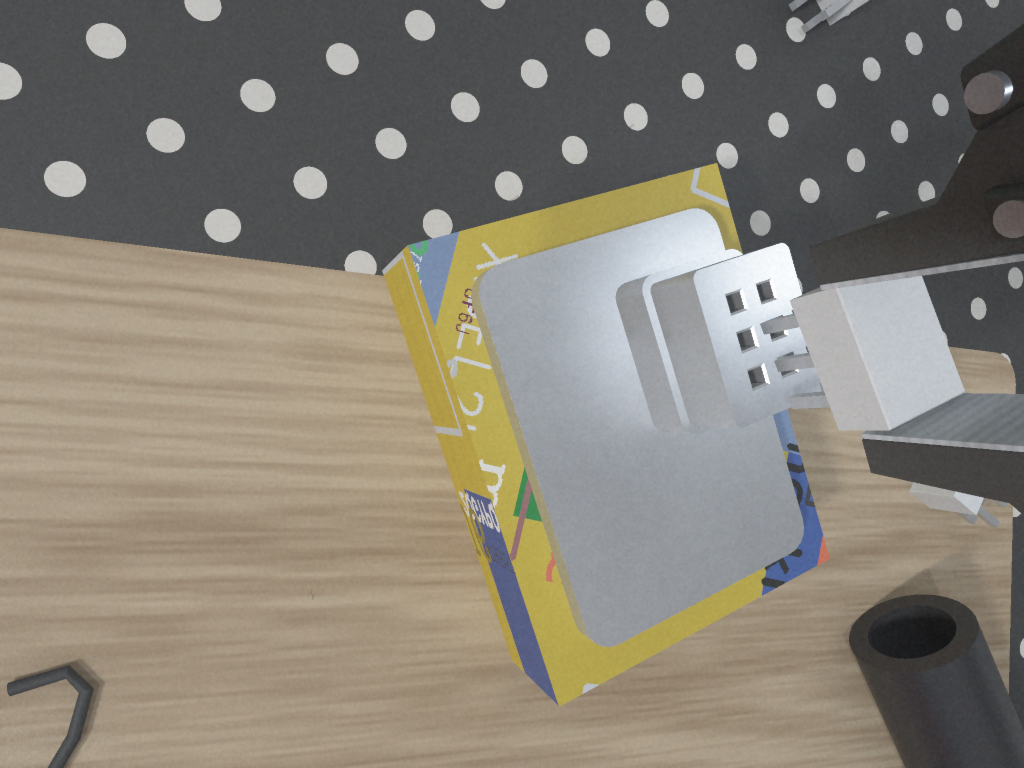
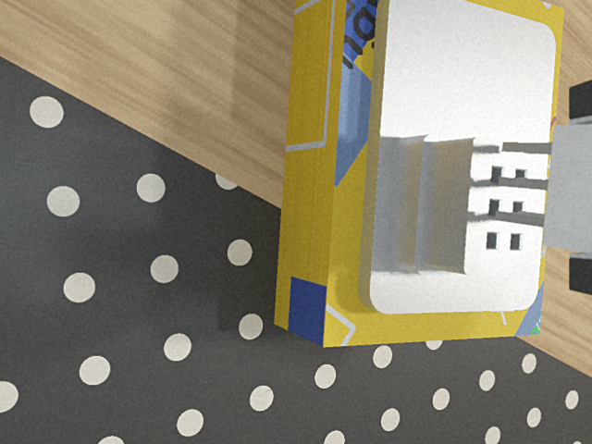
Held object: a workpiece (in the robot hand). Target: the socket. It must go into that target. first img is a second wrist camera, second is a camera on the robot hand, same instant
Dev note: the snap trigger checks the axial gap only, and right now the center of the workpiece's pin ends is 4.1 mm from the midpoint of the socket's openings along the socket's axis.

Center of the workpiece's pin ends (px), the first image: [796, 357]
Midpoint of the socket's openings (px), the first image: [762, 333]
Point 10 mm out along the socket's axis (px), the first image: [798, 329]
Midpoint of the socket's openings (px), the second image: [507, 208]
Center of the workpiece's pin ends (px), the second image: [513, 182]
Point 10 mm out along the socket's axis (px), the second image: [540, 210]
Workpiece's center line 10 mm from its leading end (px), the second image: [550, 185]
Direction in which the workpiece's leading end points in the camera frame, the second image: [-0.53, -0.12, 0.84]
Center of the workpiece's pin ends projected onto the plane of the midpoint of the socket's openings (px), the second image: [499, 182]
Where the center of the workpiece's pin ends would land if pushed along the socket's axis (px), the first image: [782, 358]
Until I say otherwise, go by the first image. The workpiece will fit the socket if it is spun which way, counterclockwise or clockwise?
clockwise
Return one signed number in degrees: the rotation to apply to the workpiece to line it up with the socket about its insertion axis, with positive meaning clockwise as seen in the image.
3
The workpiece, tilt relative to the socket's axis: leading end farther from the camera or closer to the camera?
Farther
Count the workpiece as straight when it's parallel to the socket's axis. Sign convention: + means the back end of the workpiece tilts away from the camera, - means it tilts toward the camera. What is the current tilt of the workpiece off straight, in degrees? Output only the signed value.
-5
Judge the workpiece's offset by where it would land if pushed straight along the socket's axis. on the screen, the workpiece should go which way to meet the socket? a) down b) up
b
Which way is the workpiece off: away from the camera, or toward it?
away
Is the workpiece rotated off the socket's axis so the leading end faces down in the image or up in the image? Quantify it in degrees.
3° down
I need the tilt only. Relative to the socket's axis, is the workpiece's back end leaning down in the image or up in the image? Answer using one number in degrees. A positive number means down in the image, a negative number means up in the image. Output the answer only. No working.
-3
